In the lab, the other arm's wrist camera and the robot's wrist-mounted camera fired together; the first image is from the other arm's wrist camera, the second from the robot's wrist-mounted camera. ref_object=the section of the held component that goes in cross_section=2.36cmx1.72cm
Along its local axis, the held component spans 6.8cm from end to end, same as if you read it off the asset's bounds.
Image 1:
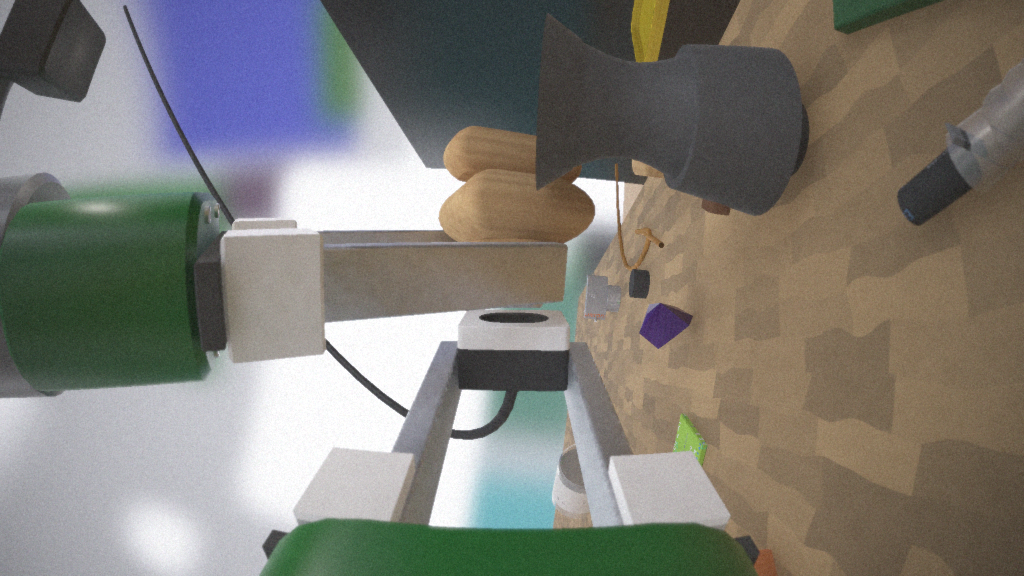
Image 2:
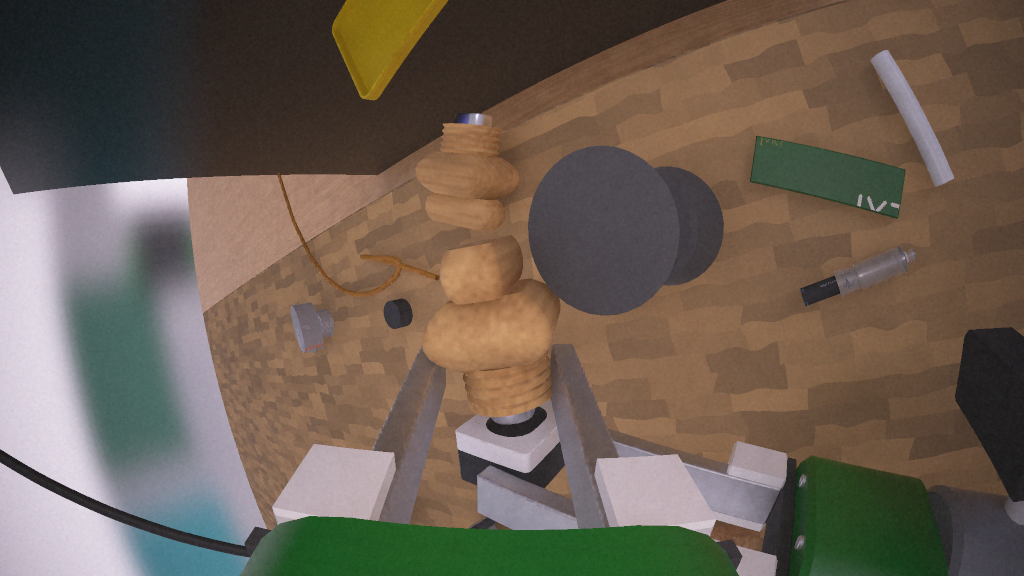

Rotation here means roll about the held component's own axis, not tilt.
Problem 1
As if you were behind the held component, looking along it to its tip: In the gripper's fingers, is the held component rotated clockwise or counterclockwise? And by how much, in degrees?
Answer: 11 deg clockwise
